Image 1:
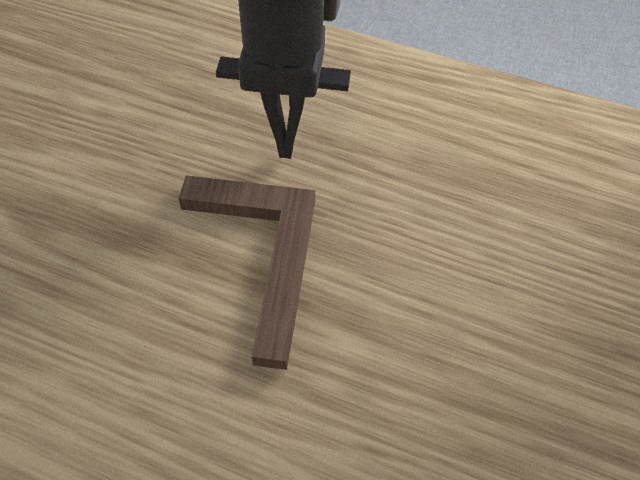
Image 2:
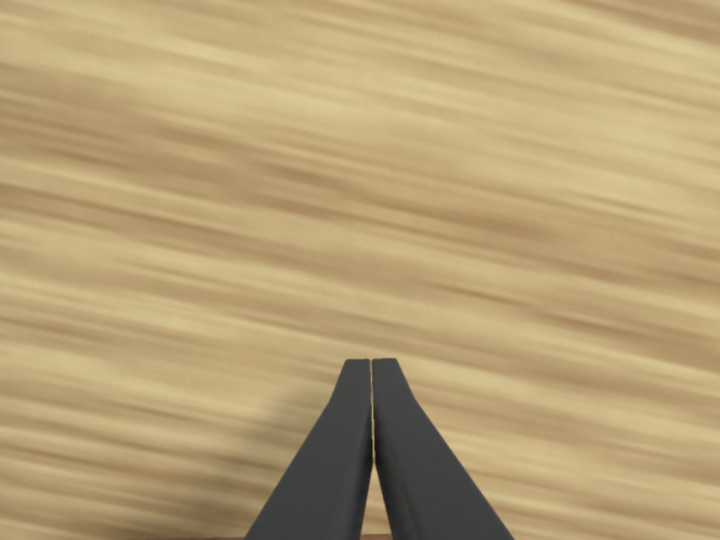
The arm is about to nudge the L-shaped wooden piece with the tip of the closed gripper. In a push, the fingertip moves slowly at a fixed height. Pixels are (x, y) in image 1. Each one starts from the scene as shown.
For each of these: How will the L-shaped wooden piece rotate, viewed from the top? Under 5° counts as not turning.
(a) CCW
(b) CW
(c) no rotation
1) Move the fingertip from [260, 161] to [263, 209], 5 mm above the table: c
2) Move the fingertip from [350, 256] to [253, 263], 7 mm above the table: b
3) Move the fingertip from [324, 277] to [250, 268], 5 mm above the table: b
